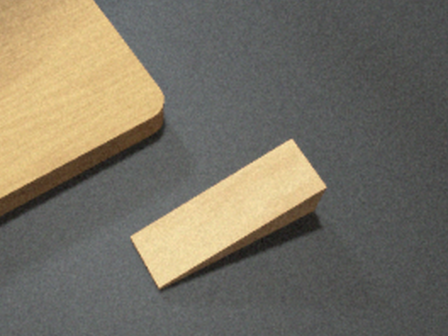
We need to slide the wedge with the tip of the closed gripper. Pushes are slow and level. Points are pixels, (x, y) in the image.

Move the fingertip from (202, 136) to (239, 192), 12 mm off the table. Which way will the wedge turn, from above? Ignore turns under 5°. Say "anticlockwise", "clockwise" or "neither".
neither
